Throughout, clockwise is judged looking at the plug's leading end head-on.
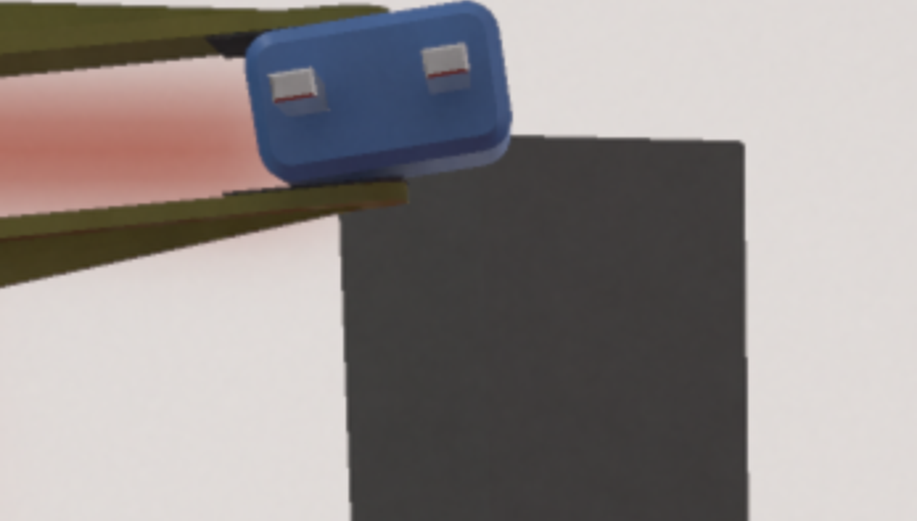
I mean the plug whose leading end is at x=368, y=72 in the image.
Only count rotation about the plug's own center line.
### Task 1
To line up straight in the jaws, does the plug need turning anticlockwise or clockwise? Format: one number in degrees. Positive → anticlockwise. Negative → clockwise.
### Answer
-4
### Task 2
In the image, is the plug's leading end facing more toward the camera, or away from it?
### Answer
toward
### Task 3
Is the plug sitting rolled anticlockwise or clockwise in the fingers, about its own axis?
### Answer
anticlockwise
